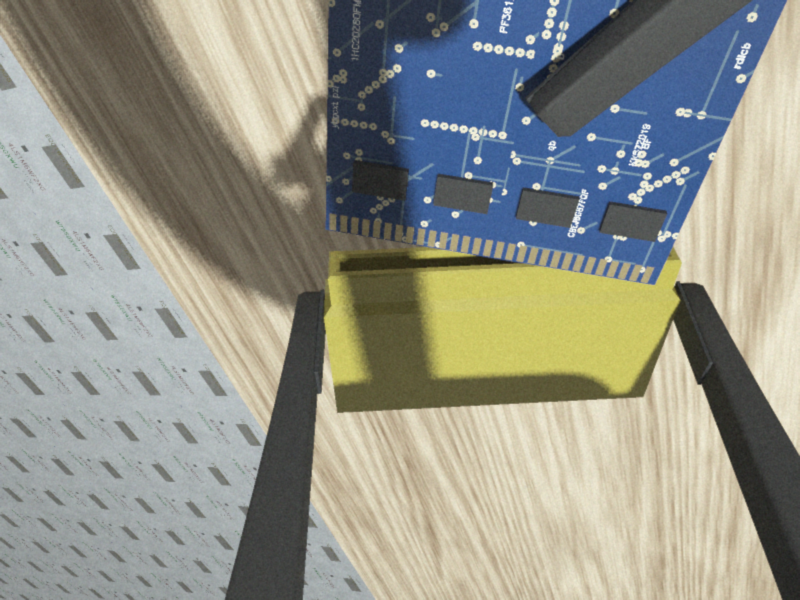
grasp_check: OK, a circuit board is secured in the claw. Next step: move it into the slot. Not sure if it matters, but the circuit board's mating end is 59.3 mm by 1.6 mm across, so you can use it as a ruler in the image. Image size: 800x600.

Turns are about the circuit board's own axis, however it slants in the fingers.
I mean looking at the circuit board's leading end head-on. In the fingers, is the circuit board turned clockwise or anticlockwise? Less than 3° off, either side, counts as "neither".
Anticlockwise
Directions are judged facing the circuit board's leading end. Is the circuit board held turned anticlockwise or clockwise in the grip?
Anticlockwise
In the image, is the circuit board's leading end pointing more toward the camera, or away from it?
Away
